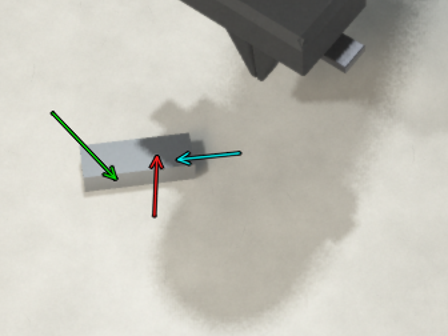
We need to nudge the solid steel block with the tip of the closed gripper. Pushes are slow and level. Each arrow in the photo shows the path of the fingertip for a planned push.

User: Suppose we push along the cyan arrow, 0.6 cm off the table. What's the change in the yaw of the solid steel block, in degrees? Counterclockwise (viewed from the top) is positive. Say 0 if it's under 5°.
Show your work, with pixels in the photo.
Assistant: The push goes from (239, 153) to (178, 159).
In the photo, it goes mostly left.
The center of mass is at (137, 162).
The push's line passes through the center of mass.
Pushing left, through the center of mass, slides it with almost no turn.
Answer: 0
